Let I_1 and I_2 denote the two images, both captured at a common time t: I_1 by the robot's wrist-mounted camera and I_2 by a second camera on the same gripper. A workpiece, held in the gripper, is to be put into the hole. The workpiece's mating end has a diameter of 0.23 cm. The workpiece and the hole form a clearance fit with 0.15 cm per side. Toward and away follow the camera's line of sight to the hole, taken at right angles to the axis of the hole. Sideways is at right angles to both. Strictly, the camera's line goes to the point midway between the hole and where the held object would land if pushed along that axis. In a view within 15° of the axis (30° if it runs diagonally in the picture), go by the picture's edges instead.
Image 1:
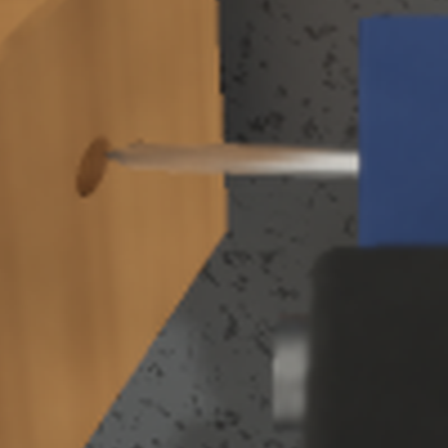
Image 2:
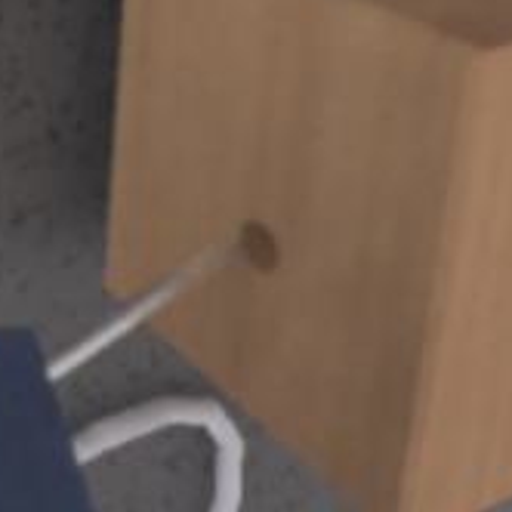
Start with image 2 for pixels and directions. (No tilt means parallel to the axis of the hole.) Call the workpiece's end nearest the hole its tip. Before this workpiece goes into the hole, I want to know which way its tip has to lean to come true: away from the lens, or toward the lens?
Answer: Away from the lens
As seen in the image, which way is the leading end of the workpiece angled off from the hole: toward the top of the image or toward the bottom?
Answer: top
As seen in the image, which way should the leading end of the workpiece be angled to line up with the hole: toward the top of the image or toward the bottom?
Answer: bottom
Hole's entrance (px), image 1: (93, 166)
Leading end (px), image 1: (106, 155)
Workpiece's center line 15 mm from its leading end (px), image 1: (238, 159)
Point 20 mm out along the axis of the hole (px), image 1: (286, 232)
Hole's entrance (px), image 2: (258, 246)
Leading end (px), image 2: (244, 235)
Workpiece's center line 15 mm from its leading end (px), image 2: (130, 312)
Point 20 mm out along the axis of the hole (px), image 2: (99, 299)
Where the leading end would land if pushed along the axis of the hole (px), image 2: (245, 235)
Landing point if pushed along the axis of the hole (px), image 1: (104, 154)
